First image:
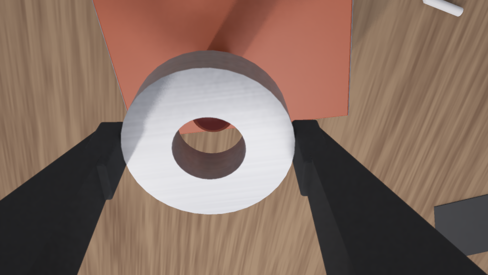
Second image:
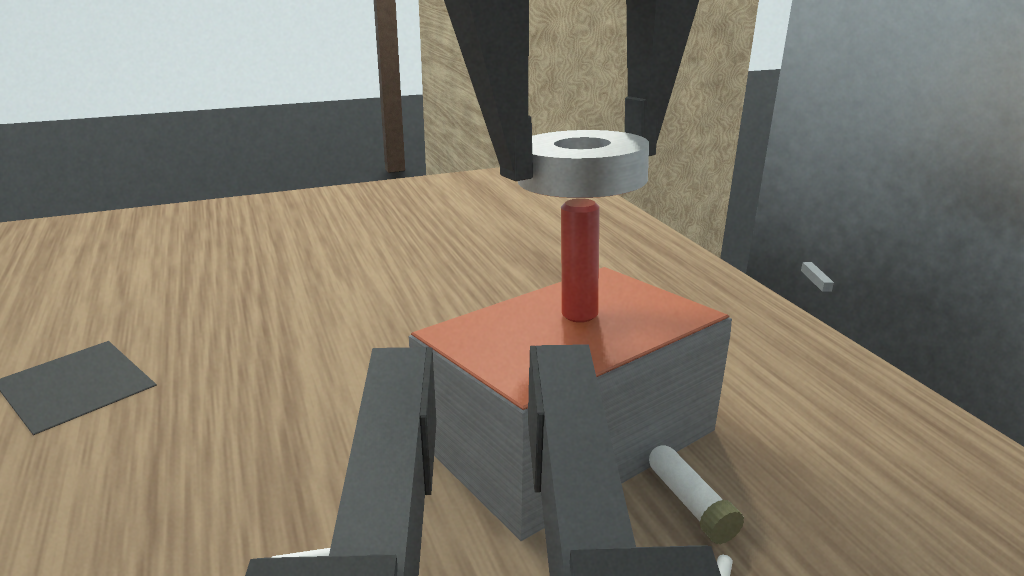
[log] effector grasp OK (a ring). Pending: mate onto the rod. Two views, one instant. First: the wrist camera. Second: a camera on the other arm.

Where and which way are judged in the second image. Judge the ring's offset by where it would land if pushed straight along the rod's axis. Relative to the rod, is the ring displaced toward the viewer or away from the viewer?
Toward the viewer
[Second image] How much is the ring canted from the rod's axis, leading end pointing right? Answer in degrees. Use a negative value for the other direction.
0
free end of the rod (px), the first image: (212, 115)
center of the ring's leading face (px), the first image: (211, 125)
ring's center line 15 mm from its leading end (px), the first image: (209, 147)
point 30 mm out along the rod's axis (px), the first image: (208, 157)
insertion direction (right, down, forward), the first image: [-0.03, -0.52, 0.85]
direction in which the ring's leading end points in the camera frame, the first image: [-0.04, -0.52, 0.85]
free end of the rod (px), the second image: (580, 202)
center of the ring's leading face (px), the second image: (582, 180)
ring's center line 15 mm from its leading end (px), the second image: (582, 147)
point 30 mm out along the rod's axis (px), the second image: (580, 137)
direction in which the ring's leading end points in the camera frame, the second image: [0.04, 0.92, 0.39]
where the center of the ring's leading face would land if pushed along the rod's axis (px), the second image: (582, 203)
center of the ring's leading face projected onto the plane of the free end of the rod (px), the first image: (212, 112)
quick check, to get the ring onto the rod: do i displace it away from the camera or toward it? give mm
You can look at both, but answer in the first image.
away from the camera, 1.6 mm
